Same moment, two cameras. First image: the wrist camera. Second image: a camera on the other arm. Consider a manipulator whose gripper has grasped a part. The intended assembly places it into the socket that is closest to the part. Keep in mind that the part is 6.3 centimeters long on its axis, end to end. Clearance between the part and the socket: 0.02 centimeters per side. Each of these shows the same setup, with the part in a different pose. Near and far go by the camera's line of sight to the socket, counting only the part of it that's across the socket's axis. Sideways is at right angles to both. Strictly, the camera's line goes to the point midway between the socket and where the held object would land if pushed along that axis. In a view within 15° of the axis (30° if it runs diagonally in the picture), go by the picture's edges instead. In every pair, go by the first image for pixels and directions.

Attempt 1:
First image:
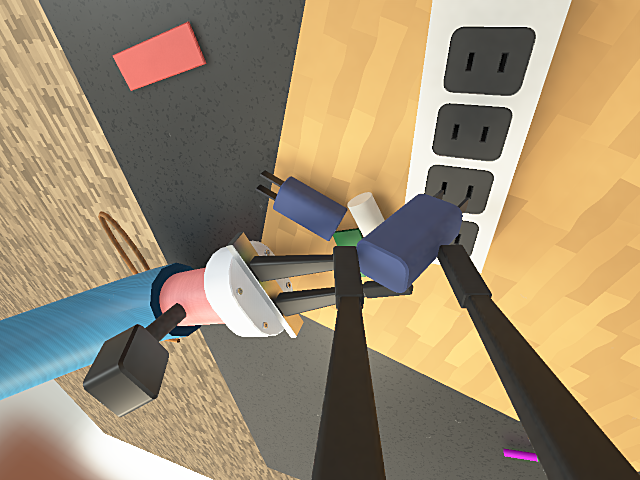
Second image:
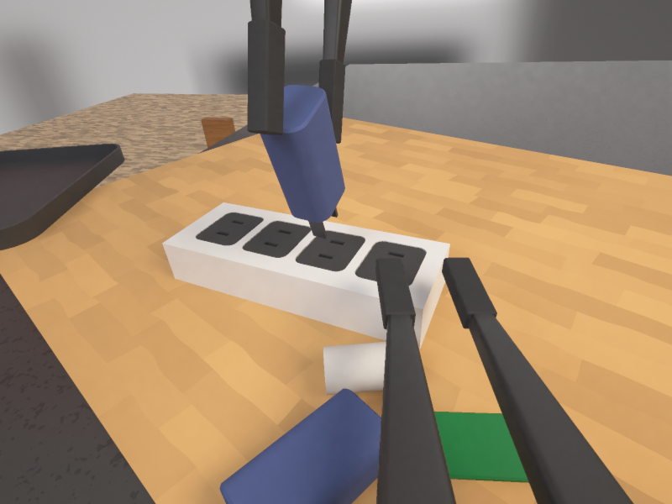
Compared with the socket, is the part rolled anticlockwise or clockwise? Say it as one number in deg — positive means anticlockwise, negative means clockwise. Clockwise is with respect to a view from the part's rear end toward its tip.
0

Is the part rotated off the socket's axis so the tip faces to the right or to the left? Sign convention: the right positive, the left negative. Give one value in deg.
+22

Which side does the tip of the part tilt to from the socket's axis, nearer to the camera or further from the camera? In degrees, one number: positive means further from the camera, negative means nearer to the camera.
-1

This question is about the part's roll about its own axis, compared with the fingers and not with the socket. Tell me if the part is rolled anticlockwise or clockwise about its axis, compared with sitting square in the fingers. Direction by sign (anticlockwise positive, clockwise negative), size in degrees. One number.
+3

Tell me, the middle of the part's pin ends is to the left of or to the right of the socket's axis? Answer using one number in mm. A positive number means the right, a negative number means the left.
-0.7
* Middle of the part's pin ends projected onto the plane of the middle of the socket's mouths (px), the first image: (455, 187)

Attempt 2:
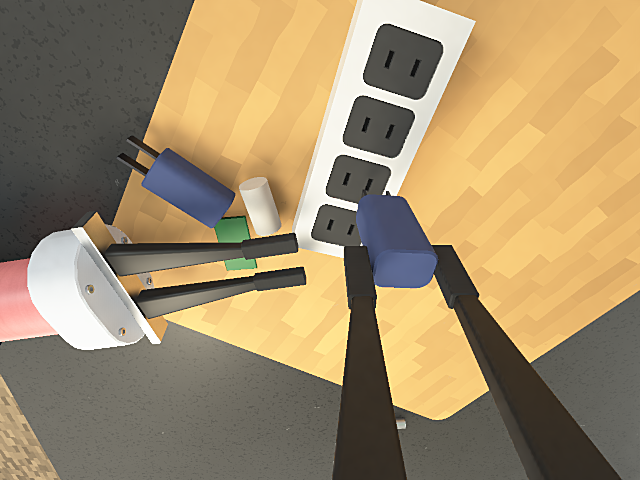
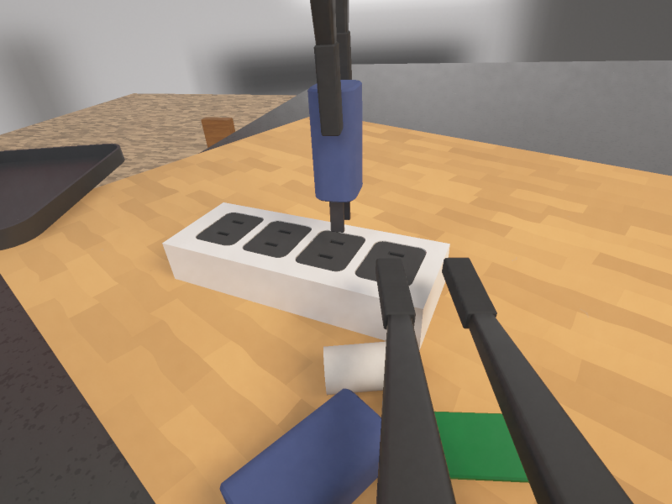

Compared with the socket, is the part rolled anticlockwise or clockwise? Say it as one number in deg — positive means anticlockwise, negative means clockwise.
+11

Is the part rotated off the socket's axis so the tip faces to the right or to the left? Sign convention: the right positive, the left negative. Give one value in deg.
-2

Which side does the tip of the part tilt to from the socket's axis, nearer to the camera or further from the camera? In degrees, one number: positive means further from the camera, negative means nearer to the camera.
-1

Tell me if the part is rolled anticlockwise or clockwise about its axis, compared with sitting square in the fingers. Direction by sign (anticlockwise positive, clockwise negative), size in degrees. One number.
-6

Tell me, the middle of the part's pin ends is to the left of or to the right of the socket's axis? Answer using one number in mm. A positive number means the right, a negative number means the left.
+6.5
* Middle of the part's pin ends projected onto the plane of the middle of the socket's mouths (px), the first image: (372, 188)

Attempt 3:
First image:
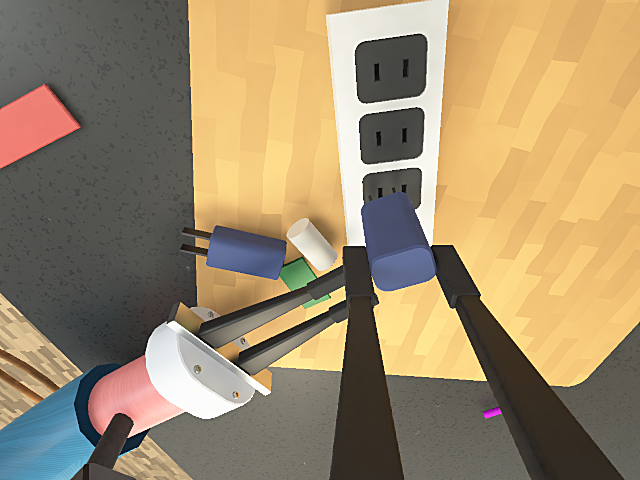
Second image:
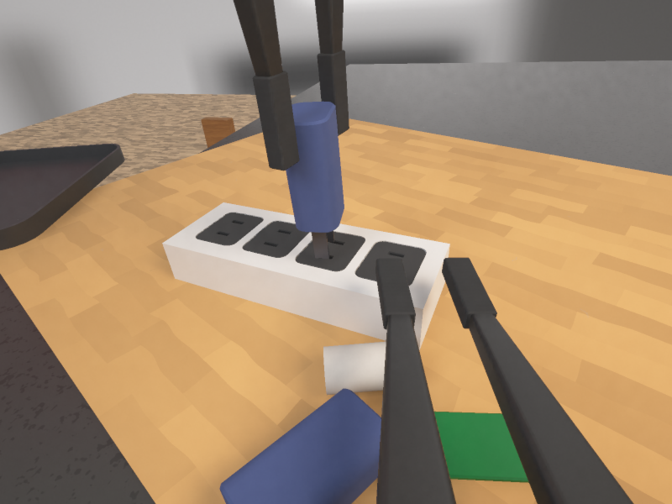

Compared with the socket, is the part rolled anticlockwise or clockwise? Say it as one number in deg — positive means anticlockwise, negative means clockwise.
+15

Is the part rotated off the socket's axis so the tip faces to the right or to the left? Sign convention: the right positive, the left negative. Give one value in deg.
+4

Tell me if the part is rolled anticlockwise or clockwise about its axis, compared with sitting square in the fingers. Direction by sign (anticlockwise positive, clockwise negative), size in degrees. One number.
+21

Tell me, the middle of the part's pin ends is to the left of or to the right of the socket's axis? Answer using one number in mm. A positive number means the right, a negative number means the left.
-5.3
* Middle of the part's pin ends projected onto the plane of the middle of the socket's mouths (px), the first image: (381, 193)

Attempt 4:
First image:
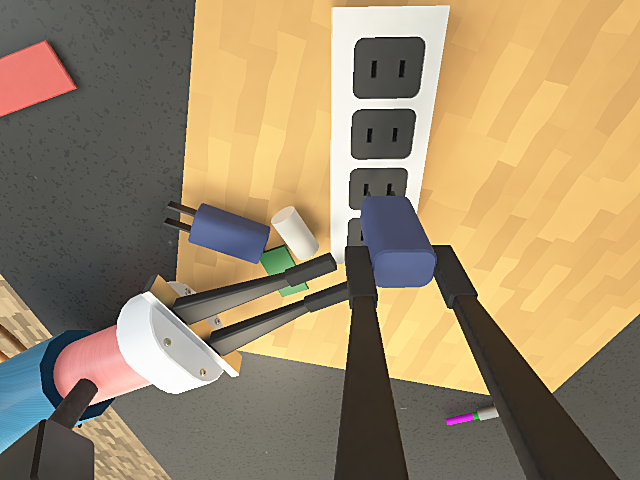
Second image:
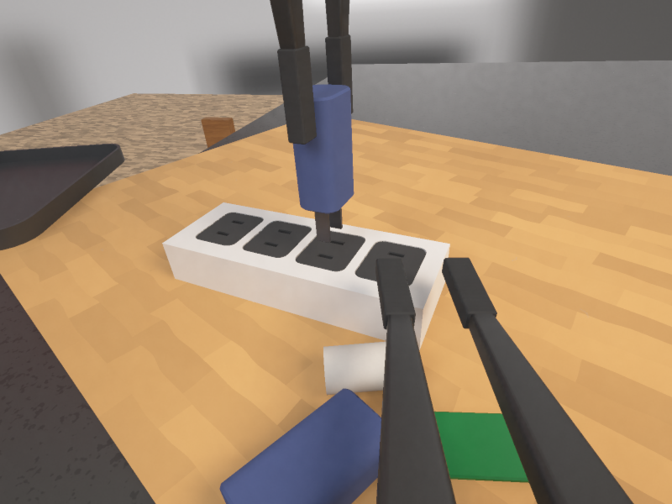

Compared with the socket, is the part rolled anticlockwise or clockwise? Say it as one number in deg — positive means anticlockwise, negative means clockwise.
0

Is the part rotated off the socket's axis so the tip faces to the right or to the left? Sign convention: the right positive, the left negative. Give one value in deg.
0

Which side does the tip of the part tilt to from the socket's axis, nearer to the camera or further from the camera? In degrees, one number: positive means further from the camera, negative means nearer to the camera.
0

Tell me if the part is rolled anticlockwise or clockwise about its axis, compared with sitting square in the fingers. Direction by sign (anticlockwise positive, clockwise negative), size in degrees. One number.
0

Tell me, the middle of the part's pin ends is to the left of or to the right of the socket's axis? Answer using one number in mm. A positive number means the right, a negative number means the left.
0.0
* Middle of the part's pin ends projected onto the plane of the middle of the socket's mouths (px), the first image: (377, 189)

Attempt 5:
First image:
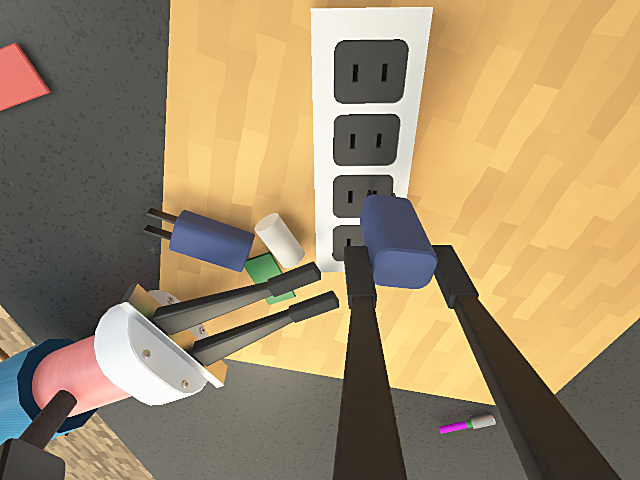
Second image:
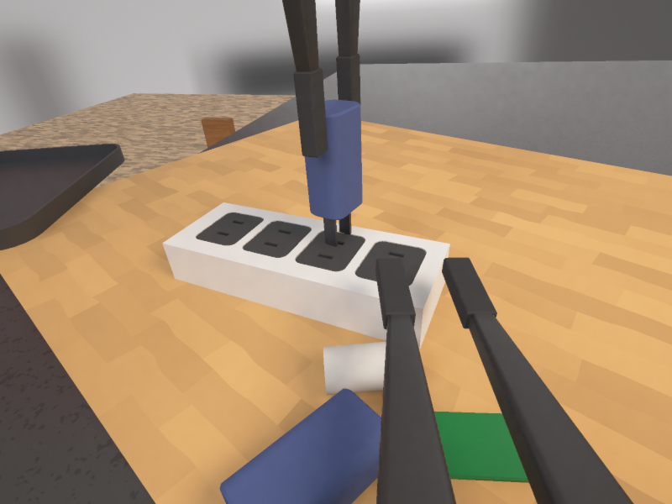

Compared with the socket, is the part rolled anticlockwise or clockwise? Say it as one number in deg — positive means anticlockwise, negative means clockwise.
-8

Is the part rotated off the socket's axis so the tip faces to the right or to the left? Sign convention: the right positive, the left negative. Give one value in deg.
0

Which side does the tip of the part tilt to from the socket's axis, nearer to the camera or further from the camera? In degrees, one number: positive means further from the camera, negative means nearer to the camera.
0

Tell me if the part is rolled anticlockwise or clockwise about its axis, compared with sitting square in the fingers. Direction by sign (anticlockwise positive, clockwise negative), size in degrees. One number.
-8

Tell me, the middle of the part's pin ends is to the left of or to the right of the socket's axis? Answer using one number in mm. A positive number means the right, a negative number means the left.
+8.9
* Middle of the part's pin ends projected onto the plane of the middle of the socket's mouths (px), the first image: (379, 196)

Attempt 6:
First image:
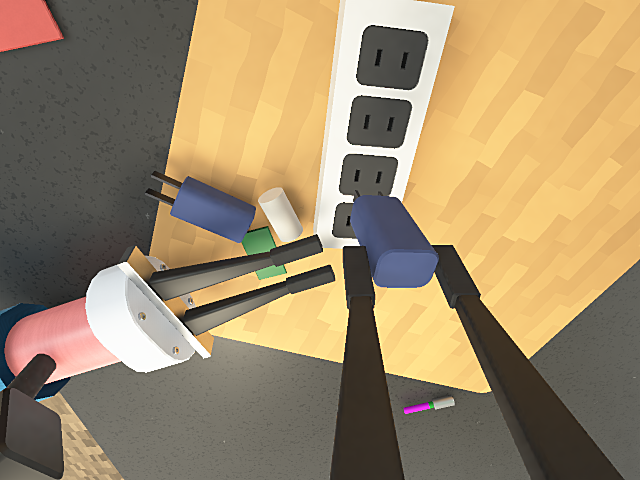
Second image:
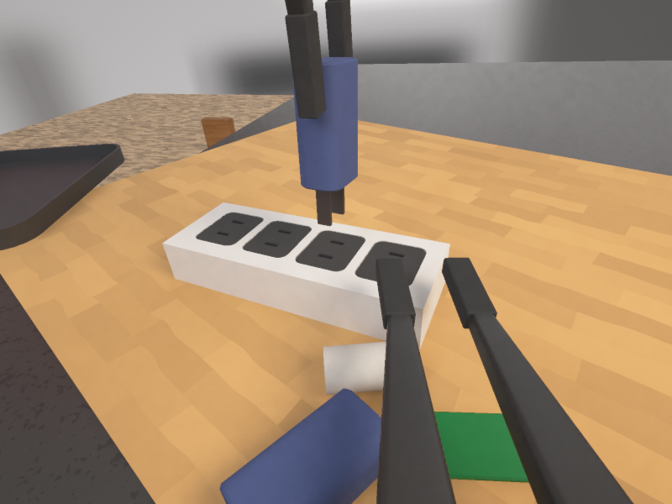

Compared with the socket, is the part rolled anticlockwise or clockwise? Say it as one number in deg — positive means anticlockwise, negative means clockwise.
-1

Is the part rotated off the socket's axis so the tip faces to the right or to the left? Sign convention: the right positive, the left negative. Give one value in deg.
-3

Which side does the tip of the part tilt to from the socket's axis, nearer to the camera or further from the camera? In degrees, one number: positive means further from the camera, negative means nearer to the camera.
-2

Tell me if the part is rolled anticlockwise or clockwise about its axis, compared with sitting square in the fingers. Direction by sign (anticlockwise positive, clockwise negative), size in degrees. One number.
-8

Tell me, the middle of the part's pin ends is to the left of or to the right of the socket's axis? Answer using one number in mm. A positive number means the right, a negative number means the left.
-4.8
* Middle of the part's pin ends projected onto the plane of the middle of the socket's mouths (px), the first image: (360, 181)
